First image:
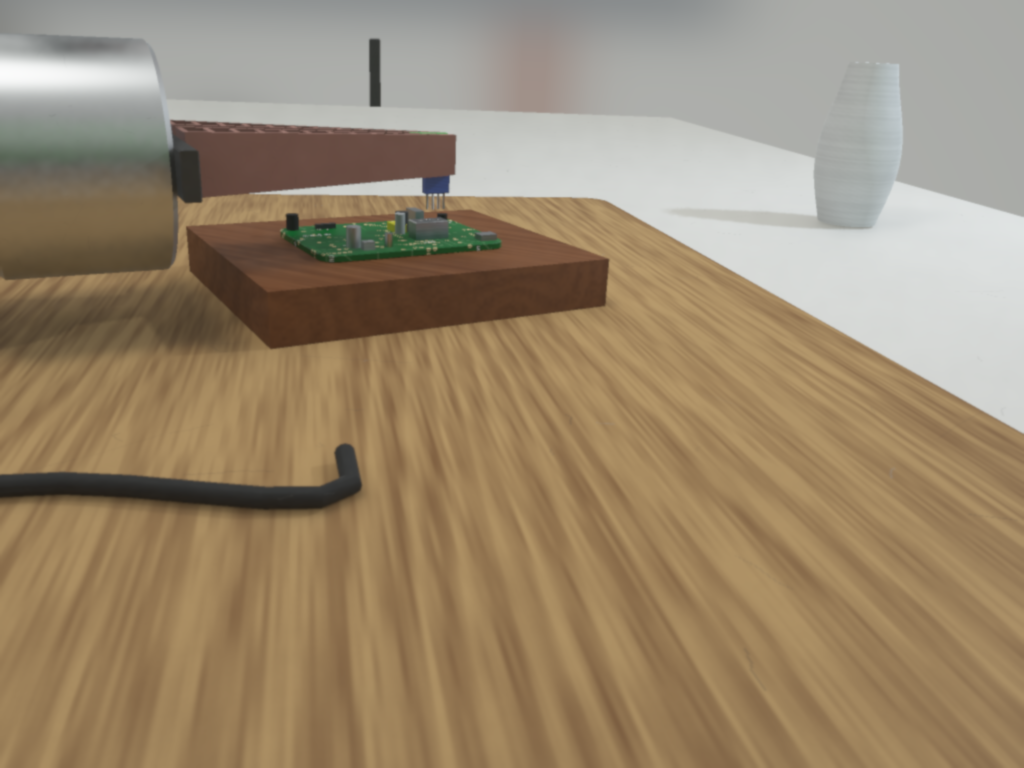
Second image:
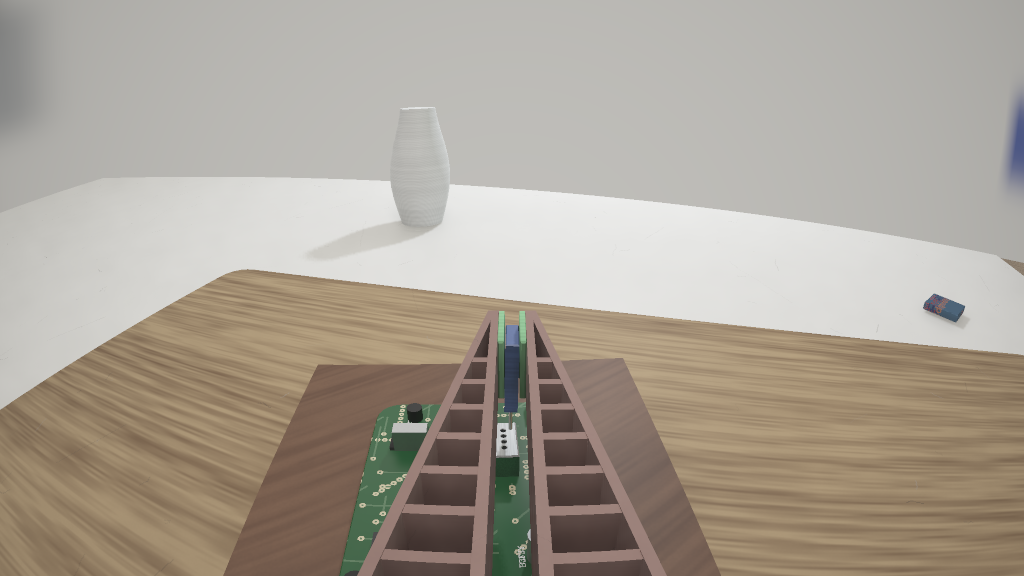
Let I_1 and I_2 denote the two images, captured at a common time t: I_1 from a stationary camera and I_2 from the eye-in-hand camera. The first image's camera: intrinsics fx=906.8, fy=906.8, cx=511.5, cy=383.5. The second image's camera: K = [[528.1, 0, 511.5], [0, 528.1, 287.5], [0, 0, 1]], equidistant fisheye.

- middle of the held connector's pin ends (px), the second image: (510, 420)
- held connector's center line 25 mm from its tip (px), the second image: (512, 342)

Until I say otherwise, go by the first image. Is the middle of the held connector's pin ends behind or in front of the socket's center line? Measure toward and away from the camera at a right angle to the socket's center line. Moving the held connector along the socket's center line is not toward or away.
in front

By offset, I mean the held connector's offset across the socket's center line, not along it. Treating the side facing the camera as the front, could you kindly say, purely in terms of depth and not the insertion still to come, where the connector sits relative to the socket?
In front of it
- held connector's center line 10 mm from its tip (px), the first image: (435, 185)
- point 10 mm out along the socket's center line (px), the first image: (428, 196)
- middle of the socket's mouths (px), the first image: (428, 219)
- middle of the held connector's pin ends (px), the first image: (435, 209)
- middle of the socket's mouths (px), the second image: (503, 438)

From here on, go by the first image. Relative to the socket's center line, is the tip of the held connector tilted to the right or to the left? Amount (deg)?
0 degrees
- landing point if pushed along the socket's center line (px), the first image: (435, 220)
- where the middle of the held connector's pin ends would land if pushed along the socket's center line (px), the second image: (510, 433)
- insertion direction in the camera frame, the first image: [-0.04, 0.93, 0.35]

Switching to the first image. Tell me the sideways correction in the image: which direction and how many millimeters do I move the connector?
Left, 3 mm

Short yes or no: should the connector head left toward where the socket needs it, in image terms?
Yes
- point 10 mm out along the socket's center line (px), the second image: (503, 410)
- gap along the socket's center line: 5 mm

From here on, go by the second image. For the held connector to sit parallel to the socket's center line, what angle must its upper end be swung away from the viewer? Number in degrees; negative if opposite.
0
